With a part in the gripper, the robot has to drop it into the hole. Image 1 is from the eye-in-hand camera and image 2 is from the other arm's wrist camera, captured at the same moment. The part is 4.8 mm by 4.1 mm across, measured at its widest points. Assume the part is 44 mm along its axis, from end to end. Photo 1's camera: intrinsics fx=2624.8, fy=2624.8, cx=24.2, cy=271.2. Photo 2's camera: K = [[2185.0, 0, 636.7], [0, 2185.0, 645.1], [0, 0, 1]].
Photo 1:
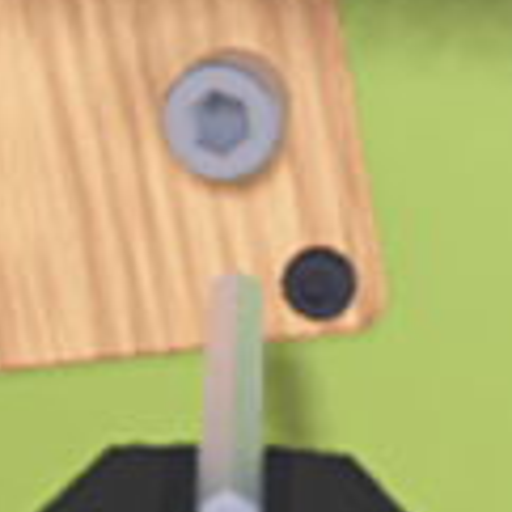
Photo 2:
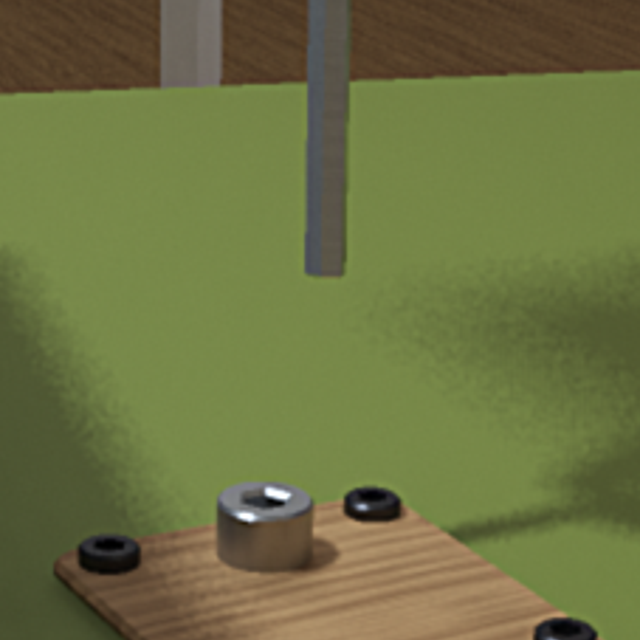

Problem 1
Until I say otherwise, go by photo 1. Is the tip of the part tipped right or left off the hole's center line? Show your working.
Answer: Tip at (235,295)
30 mm back along its center line: (230,443)
If it were straight, that would be at (152,420)
The difference has a component of 77.2 px right
At about 14.23 px/mm, that's 77.2 / 14.23 = 5.4 mm
Its rear end leans asin(5.4 / 30) = 10° that way, so its tip points left
Answer: left
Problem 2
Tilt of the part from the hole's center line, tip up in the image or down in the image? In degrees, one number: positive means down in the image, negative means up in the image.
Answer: -3
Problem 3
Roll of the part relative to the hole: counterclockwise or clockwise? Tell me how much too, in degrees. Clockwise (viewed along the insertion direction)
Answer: clockwise, 12°
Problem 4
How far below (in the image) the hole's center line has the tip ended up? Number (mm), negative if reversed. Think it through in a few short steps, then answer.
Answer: Tip at (235,295), hole at (218,122)
Gap along the axis ≈ 23.4 mm
Pushed straight in, it lands at (286,218)
Its miss has a component of 90.6 px down in the image
Scale that way ≈ 11.01 px/mm
Offset = 90.6 / 11.01 = 8.2 mm
Answer: +8.2
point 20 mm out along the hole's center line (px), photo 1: (169,179)
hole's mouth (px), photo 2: (265,498)
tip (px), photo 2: (325,276)
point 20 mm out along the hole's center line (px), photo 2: (269,327)
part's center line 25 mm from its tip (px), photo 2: (329,43)
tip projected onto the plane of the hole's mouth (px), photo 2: (318,471)
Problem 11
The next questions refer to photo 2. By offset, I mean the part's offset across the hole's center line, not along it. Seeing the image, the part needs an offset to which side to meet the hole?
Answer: The left
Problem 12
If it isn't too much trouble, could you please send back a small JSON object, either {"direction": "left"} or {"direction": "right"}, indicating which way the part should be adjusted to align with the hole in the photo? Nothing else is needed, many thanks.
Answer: {"direction": "left"}
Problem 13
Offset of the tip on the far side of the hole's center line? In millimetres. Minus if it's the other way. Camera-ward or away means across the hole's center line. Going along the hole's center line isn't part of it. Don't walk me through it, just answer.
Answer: +8.5
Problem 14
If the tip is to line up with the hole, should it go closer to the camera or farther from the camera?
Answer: closer
